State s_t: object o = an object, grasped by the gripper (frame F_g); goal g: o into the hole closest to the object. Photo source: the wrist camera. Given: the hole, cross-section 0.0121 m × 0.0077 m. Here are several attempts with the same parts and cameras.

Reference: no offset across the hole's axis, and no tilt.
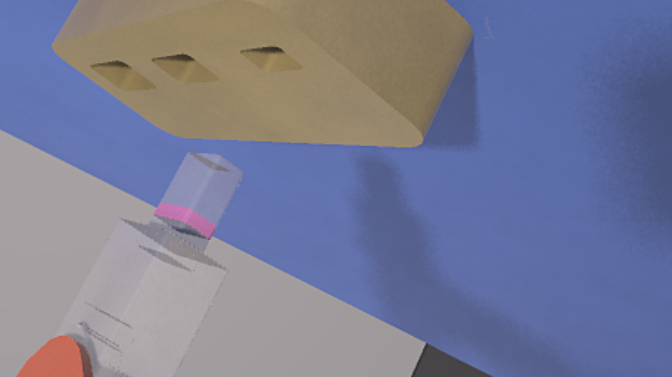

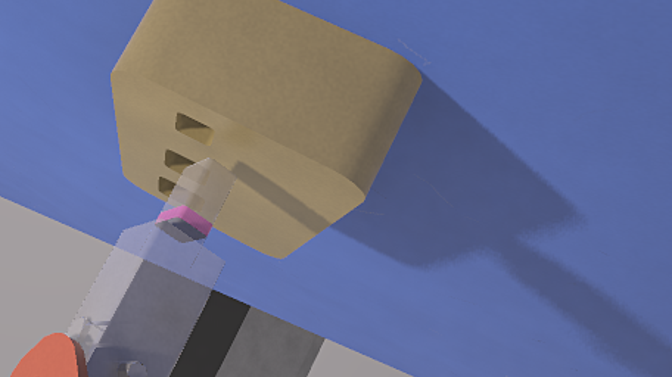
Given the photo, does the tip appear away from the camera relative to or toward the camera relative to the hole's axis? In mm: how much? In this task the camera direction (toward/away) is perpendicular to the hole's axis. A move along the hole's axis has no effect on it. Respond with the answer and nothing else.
away, 7.2 mm
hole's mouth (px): [194, 129]
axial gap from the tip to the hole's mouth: 4.0 mm

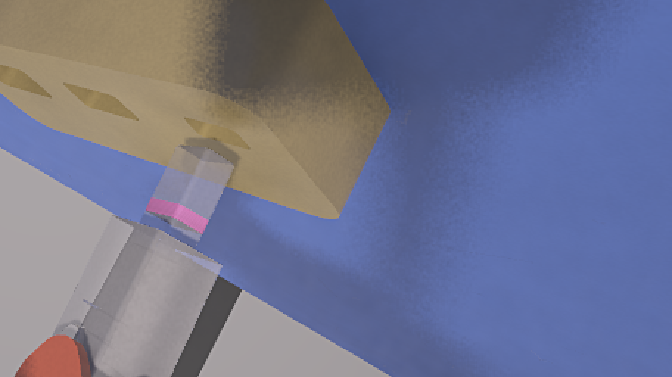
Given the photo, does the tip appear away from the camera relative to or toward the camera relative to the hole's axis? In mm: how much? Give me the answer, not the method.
toward, 0.2 mm
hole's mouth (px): [216, 133]
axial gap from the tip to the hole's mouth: 4.6 mm

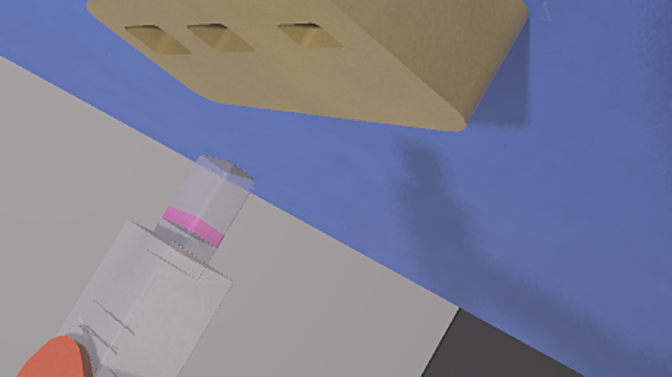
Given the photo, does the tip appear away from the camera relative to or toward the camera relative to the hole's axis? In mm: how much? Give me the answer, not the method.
away, 0.1 mm
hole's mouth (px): [309, 36]
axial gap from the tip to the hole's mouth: 28.5 mm

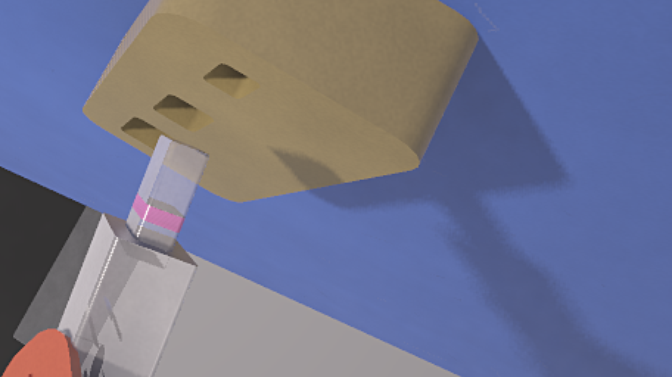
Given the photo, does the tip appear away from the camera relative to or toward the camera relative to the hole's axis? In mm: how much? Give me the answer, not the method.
toward, 0.2 mm
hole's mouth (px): [230, 81]
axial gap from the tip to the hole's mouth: 13.7 mm

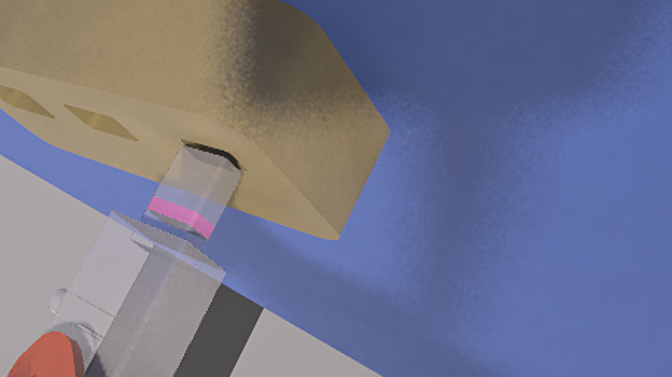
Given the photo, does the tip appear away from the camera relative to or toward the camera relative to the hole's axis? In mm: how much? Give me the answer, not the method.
0.0 mm
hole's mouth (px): [213, 154]
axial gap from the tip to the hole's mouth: 0.9 mm

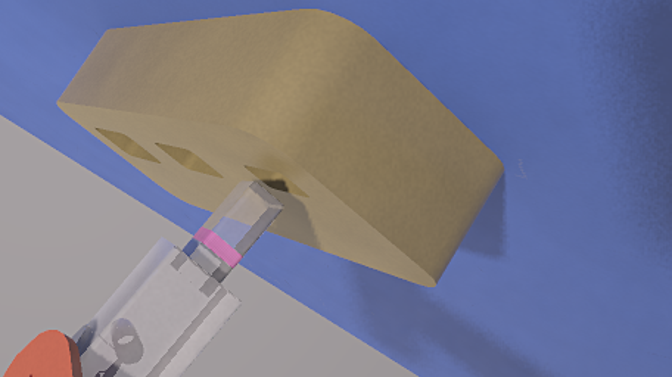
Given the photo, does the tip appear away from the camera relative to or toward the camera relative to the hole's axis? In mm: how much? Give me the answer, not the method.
away, 1.2 mm
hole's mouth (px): [275, 181]
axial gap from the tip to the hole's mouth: 2.8 mm

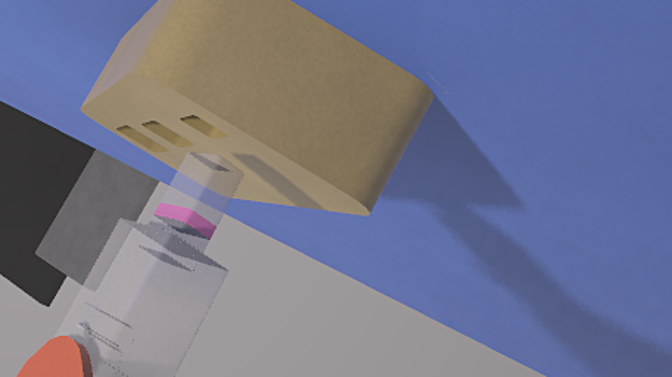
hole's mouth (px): [203, 127]
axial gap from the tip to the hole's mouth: 4.7 mm
